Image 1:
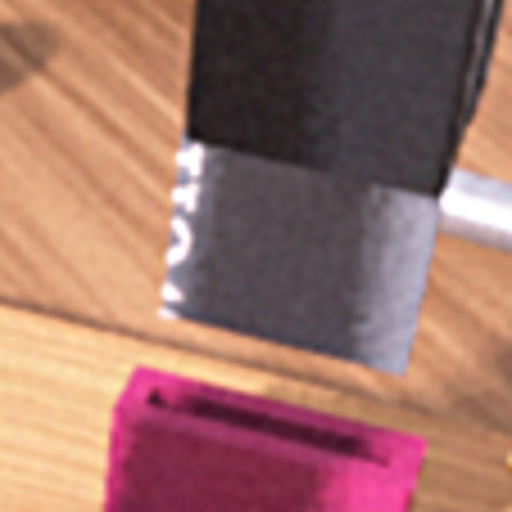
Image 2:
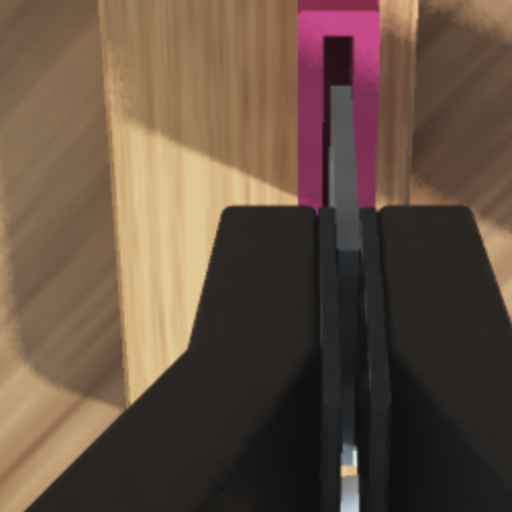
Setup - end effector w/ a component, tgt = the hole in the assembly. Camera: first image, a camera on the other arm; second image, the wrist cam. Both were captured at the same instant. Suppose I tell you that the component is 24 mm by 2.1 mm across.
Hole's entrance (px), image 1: [269, 425]
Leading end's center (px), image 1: [283, 341]
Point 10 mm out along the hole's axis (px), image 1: [282, 345]
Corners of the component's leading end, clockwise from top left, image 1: [167, 305], [407, 365], [403, 378], [161, 316]
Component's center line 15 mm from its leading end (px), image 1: [305, 208]
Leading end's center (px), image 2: [339, 187]
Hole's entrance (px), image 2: [337, 140]
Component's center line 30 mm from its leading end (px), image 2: [346, 350]
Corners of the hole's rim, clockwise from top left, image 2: [323, 35], [354, 35], [349, 238], [321, 238]
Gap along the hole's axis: 10 mm
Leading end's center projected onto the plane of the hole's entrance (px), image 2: [337, 141]
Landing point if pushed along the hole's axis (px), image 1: [269, 425]
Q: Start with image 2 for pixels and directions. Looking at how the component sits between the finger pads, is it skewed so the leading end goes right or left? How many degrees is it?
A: 0°
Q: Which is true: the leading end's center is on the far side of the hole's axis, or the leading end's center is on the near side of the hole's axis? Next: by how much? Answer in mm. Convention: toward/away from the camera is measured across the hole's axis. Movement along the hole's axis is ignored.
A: 0 mm
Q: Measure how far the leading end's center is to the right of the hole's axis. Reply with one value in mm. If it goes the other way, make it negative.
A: 0
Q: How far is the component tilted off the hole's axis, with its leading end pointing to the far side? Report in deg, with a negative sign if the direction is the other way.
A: 0
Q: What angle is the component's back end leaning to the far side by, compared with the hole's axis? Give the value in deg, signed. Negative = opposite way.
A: 0
